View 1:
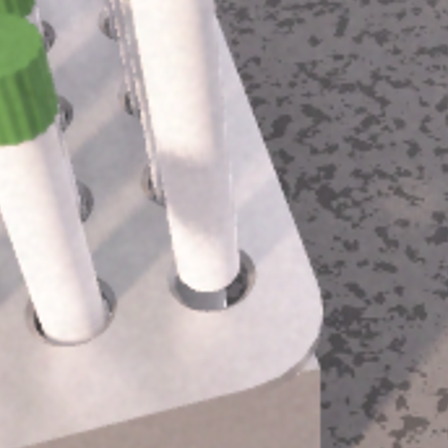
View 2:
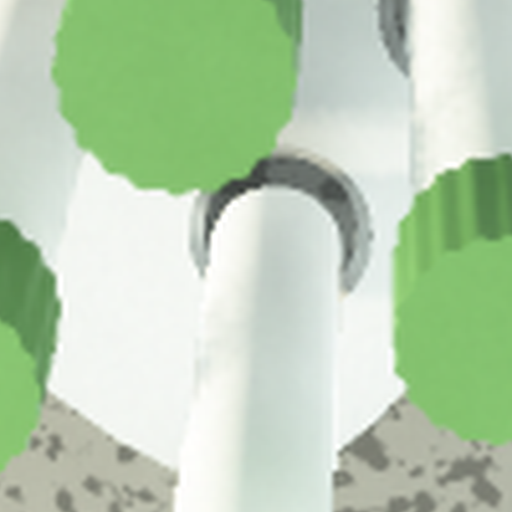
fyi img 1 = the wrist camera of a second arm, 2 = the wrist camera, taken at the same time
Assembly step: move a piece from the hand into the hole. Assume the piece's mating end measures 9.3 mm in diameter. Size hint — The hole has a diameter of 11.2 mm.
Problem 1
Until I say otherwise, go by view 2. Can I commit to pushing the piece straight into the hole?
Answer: Yes. It's lined up and straight, so slide it straight in.
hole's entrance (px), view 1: (211, 276)
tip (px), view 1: (209, 269)
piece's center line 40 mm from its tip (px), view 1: (181, 63)
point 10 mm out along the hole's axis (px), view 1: (206, 233)
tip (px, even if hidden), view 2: (277, 243)
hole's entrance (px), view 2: (280, 236)
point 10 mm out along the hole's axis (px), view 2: (275, 297)
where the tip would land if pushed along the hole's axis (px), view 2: (278, 233)
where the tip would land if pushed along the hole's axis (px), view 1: (210, 276)
